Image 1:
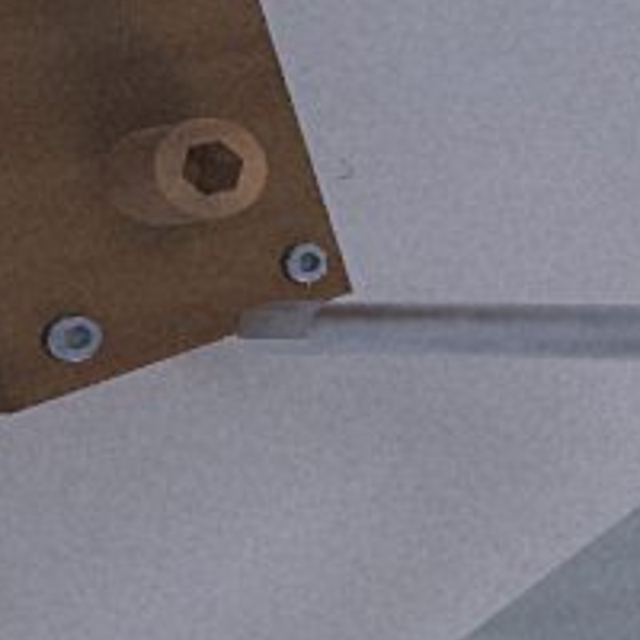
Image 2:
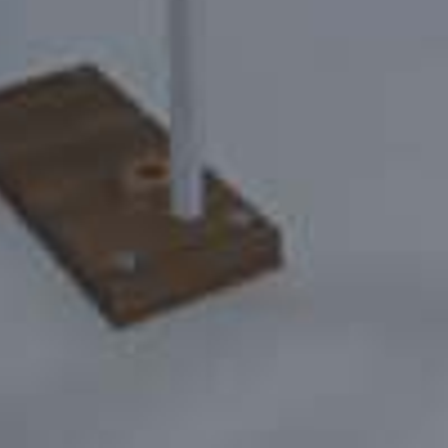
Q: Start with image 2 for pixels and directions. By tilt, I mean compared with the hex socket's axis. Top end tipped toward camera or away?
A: toward
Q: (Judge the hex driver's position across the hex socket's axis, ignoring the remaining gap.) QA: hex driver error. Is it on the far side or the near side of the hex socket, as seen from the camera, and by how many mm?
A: Near side, 16.7 mm
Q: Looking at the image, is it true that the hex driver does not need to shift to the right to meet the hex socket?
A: Yes
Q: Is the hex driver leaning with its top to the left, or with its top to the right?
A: Top to the right
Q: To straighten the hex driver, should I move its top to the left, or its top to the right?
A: Top to the left
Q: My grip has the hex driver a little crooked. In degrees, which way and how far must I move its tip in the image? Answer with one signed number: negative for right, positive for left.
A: -4°
